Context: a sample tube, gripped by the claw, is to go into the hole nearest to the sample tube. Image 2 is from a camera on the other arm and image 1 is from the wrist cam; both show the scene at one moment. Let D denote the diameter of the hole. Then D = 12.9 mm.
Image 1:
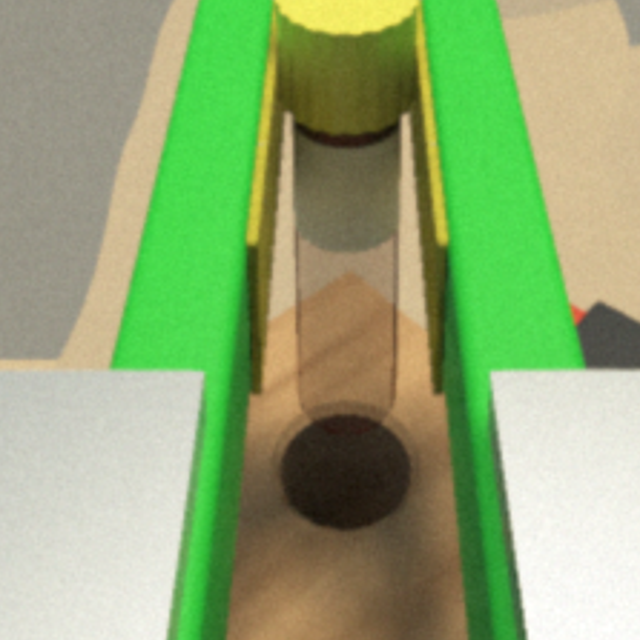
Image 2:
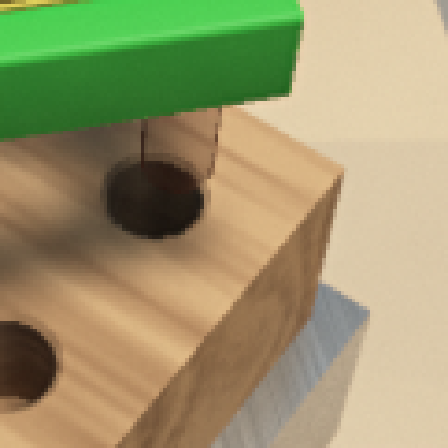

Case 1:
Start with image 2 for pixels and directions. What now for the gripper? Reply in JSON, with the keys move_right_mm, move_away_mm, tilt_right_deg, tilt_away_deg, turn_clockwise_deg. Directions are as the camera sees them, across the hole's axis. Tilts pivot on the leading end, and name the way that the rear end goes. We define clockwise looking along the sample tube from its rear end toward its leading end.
{"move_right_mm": -2.4, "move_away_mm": -0.6, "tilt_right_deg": 0, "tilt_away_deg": 0, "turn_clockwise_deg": 0}
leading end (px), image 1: (347, 397)
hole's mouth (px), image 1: (345, 462)
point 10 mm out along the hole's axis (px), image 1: (345, 384)
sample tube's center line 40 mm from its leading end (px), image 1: (347, 47)
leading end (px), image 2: (176, 166)
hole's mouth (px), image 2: (155, 194)
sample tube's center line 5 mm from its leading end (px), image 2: (179, 142)
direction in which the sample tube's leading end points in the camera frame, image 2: [-0.03, 0.61, 0.79]
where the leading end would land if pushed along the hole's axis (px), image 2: (174, 192)
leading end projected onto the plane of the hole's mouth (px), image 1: (347, 440)
